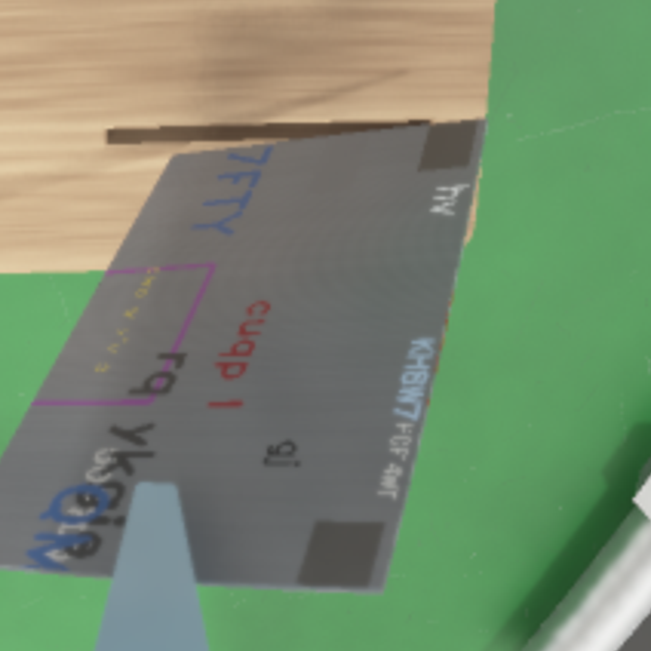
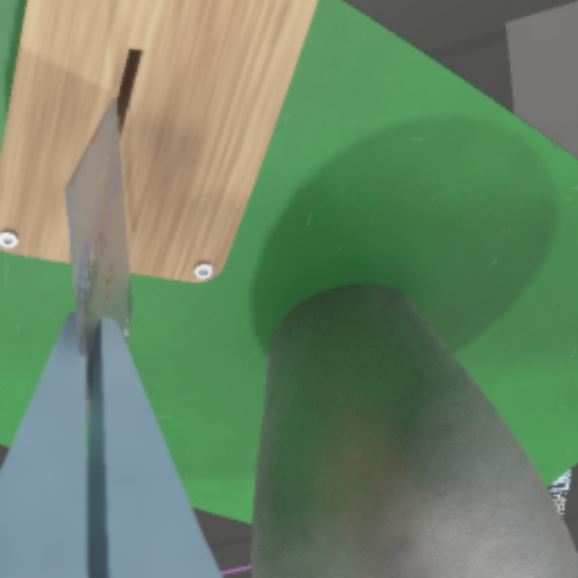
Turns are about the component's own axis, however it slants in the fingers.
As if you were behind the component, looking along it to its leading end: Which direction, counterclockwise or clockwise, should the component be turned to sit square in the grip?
Clockwise

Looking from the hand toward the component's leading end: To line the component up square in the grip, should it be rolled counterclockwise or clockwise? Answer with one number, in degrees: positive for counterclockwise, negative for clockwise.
-19.3

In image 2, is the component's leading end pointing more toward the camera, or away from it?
Away

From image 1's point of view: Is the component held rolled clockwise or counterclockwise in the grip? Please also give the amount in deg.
19.3° counterclockwise
